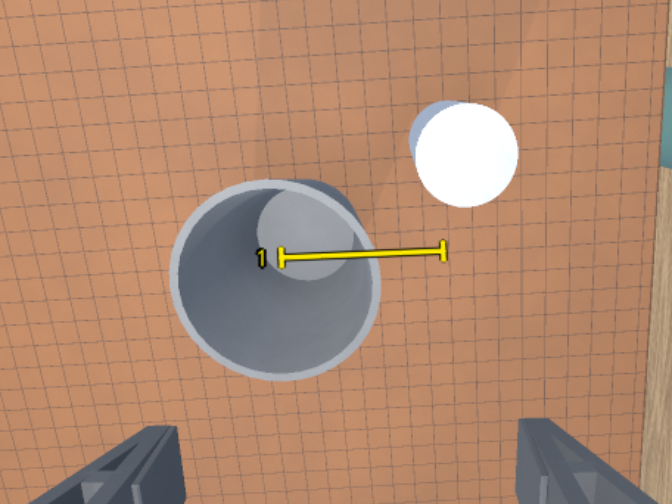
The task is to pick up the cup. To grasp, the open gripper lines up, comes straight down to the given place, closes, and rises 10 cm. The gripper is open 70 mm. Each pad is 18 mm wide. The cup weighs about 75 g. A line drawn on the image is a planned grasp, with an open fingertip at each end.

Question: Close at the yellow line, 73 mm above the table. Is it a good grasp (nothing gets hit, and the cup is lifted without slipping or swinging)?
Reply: Yes
